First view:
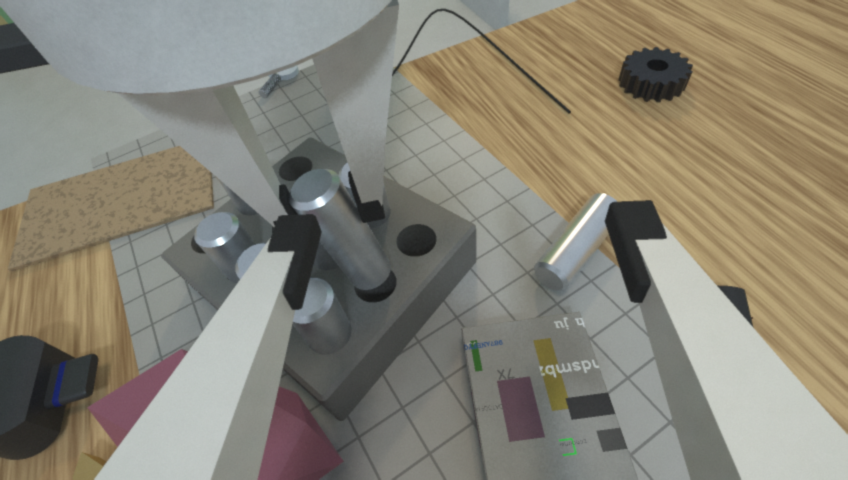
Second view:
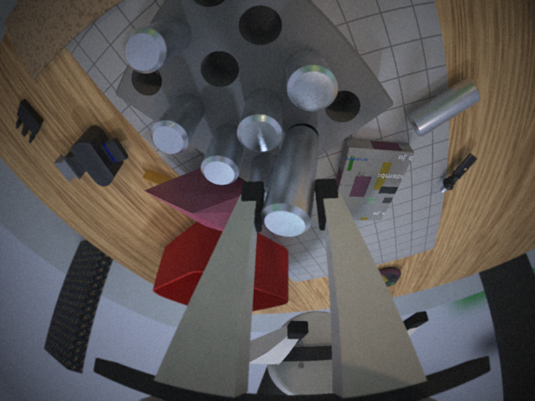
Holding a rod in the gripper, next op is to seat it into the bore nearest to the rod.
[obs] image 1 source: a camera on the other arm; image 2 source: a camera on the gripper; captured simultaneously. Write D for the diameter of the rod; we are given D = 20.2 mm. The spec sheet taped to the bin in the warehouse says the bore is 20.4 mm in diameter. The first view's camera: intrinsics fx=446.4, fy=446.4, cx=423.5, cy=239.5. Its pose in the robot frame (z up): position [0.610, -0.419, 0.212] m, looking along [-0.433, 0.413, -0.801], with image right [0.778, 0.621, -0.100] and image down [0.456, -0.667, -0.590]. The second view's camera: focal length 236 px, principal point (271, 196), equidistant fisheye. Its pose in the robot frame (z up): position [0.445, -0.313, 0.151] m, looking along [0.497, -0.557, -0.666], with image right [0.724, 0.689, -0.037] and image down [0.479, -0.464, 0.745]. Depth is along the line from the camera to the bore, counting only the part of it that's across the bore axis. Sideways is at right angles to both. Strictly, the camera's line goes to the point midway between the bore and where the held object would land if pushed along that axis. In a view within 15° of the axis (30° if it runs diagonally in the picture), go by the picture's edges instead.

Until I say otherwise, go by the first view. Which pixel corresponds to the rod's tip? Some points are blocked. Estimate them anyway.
(371, 273)

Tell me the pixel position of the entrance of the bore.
(375, 283)

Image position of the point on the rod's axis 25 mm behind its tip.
(350, 242)

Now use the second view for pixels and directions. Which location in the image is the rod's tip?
(301, 139)

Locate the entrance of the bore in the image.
(301, 137)

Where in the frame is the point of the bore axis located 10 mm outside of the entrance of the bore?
(303, 147)

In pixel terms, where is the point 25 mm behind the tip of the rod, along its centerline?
(296, 166)

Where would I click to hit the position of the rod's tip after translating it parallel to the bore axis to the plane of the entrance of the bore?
(301, 134)

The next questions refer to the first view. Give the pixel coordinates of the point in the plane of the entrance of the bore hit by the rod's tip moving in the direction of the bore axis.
(374, 279)

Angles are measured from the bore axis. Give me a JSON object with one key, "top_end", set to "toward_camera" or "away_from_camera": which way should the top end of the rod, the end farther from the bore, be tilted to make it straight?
{"top_end": "toward_camera"}

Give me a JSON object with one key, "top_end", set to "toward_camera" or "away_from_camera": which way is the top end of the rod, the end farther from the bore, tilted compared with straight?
{"top_end": "away_from_camera"}

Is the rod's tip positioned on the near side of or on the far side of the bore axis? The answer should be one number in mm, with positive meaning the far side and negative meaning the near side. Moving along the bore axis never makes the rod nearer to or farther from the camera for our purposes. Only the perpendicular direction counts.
3

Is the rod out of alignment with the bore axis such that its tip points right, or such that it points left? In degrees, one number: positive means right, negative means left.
9

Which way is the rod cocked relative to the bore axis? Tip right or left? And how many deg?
9° right
